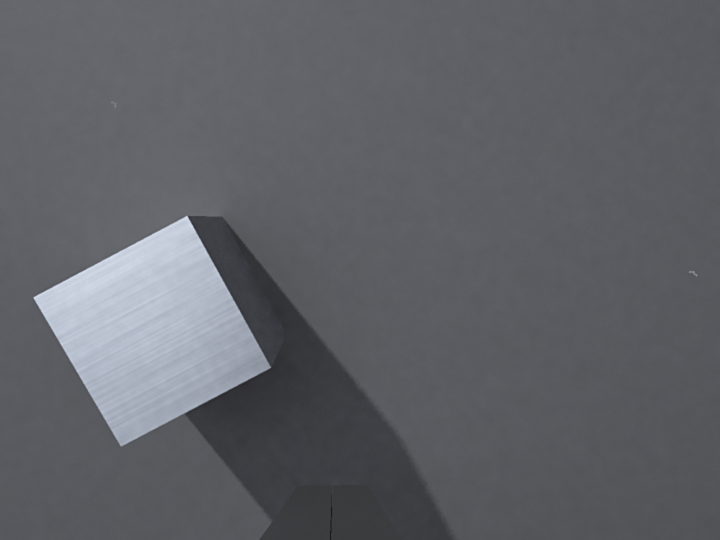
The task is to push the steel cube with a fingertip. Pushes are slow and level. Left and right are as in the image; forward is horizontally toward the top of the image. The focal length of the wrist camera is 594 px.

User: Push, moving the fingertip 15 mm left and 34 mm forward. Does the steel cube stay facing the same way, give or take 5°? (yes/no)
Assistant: no
